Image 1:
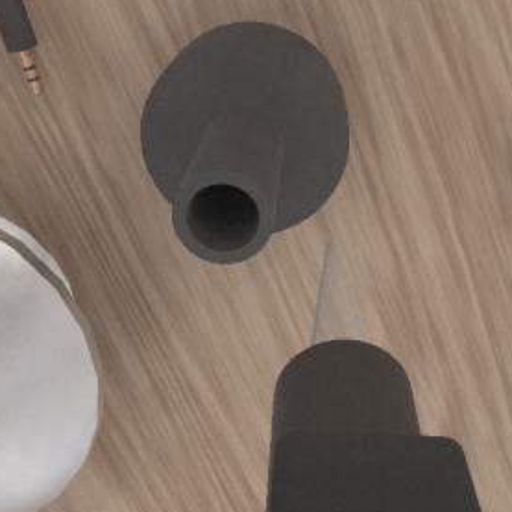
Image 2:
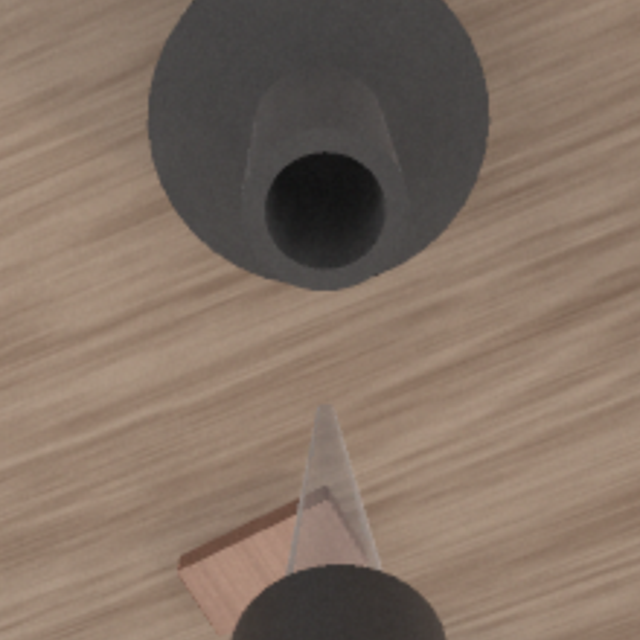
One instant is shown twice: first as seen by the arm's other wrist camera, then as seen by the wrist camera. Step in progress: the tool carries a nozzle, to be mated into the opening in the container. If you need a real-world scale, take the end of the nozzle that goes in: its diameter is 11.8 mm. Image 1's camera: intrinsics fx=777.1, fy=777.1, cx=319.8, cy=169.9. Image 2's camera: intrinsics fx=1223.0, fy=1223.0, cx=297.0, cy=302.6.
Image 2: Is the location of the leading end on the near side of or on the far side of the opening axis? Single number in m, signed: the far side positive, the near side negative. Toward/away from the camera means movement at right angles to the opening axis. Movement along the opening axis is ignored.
0.023
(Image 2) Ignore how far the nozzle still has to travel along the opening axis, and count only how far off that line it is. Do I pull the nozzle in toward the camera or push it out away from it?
Pull it in toward the camera, 23 mm.
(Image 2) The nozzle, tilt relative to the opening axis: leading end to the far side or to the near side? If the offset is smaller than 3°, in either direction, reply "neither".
neither
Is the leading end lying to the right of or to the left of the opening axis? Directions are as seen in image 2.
Left
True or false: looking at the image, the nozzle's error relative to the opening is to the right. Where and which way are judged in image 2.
False
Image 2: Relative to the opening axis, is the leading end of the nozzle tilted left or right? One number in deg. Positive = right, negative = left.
0
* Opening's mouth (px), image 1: [222, 218]
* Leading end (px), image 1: [332, 245]
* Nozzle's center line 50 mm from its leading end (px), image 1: [343, 401]
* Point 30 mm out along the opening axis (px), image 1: [203, 286]
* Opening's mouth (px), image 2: [325, 211]
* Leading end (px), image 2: [325, 412]
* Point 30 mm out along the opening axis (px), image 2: [331, 289]
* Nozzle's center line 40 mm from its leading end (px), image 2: [335, 595]
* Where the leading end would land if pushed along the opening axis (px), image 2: [323, 376]
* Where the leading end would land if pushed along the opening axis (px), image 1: [331, 222]
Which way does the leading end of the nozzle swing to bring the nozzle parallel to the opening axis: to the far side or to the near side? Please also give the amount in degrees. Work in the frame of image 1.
0°
